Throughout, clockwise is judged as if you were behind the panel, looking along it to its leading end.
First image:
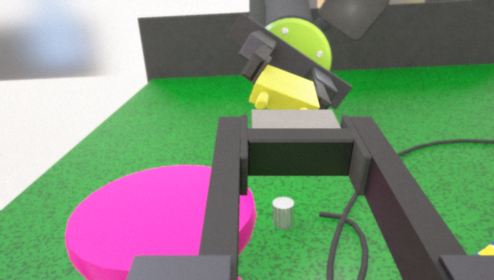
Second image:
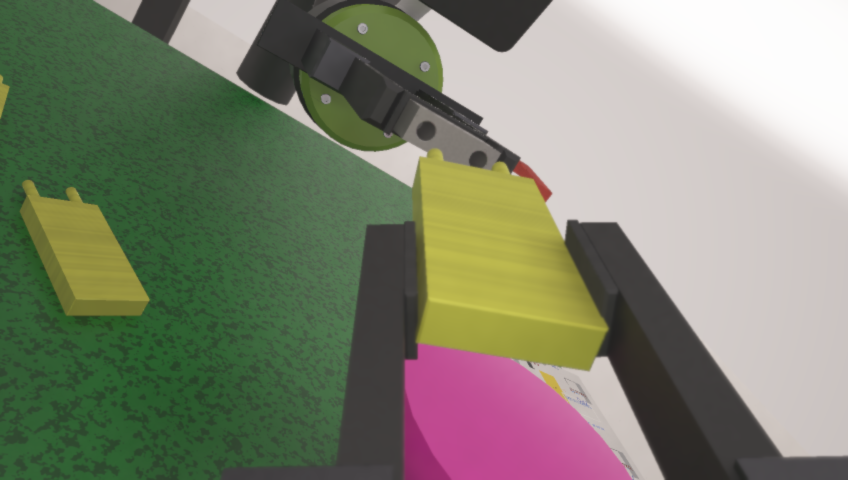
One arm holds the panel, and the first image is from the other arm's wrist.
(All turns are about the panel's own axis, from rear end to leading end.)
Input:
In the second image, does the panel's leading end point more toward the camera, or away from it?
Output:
away

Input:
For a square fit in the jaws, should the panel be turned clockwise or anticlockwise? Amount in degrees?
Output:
anticlockwise, 13°
